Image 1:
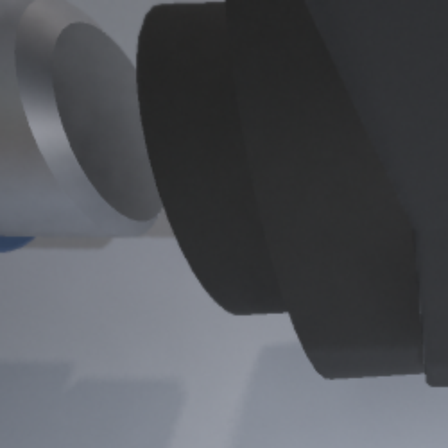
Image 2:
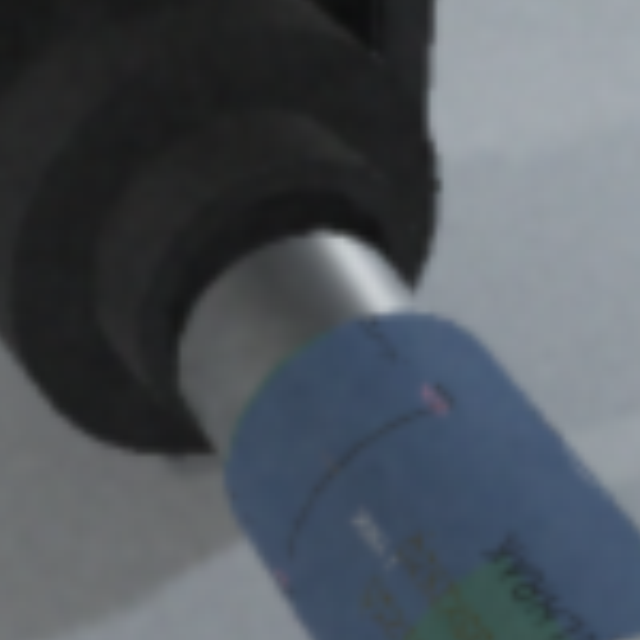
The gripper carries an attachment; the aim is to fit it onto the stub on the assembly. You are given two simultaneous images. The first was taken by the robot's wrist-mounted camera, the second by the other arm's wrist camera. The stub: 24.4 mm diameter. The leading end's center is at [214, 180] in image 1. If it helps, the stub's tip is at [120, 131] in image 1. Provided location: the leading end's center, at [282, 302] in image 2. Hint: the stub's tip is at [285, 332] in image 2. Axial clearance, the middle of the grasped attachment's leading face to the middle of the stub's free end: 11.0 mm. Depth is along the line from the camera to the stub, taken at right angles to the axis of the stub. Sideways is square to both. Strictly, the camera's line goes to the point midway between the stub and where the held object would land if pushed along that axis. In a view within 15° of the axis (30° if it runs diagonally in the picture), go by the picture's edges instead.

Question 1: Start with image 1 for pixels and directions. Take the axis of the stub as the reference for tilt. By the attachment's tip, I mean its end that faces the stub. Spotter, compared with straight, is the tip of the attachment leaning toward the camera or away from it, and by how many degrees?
Toward the camera, 5°
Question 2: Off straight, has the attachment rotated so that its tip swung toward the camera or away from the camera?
Toward the camera
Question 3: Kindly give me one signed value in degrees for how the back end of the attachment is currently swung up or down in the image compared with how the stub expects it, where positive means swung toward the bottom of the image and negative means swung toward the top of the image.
-3°
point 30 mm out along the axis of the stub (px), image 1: [362, 133]
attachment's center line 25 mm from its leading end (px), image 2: [181, 198]
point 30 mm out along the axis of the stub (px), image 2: [184, 194]
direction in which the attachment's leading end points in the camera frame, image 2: [0.44, 0.51, -0.74]
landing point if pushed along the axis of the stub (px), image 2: [322, 355]
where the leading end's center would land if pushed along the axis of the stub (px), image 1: [129, 180]
